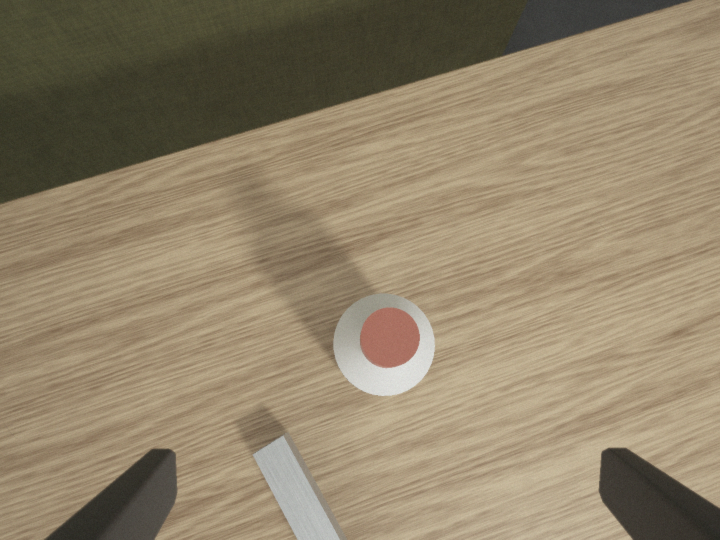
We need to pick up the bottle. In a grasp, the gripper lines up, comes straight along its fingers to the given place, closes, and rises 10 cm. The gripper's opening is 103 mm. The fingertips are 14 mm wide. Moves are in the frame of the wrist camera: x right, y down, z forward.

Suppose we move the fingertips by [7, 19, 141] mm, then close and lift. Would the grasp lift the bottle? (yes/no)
no

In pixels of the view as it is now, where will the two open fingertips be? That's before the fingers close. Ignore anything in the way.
[289, 399] and [484, 398]

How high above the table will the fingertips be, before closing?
104 mm

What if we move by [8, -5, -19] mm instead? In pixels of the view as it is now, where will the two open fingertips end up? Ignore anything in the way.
[181, 487] and [682, 485]

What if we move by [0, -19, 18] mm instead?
[200, 377] and [569, 377]
